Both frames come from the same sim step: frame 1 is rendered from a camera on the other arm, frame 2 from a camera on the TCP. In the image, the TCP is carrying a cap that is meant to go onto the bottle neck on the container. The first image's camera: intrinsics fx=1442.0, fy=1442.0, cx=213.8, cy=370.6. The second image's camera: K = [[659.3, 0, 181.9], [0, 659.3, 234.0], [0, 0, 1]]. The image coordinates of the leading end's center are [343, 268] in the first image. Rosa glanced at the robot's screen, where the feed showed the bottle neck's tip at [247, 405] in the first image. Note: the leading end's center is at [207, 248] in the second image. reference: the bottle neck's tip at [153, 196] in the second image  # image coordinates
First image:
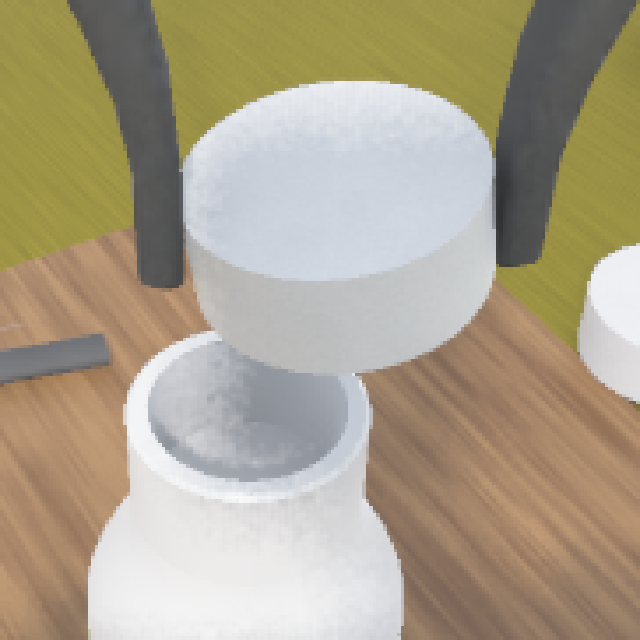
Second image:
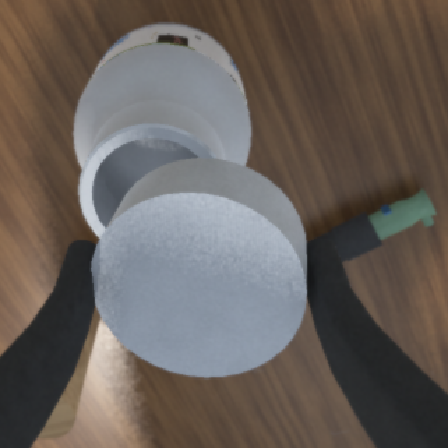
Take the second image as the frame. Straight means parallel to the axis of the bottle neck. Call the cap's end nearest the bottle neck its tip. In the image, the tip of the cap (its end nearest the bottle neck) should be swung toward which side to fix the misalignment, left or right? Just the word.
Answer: left
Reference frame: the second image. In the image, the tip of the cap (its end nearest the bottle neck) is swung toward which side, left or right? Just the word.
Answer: right
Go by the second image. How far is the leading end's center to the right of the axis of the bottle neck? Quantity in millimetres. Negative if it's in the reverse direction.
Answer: 12.7
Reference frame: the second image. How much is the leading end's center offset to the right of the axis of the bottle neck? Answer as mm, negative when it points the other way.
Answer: 12.7
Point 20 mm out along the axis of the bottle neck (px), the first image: [249, 303]
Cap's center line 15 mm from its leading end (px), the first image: [333, 181]
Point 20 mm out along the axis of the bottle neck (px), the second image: [147, 234]
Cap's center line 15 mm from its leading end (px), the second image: [196, 288]
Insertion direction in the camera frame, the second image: [0.02, -0.46, 0.89]
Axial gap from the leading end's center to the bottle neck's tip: 25.6 mm
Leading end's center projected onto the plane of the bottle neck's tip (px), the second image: [206, 198]
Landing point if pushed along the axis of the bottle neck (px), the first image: [333, 402]
